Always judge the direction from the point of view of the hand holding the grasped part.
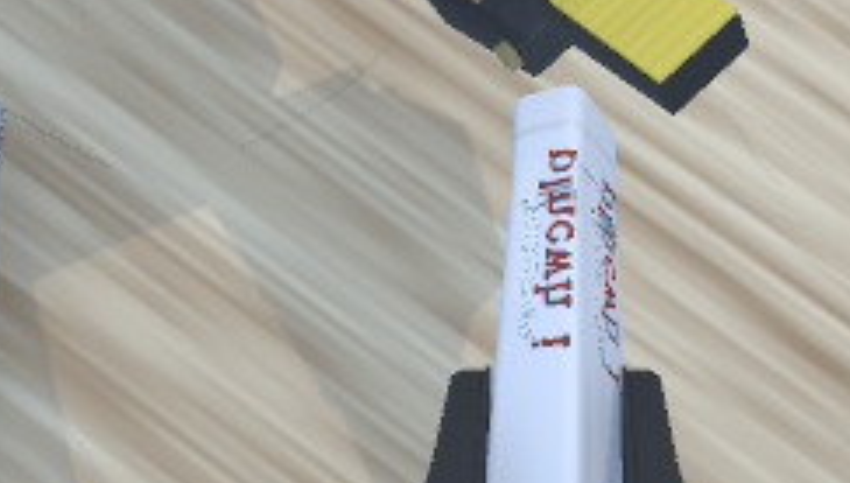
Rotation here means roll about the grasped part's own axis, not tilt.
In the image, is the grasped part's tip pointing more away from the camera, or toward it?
Away
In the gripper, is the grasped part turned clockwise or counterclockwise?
Counterclockwise
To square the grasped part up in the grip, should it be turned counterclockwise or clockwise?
Clockwise
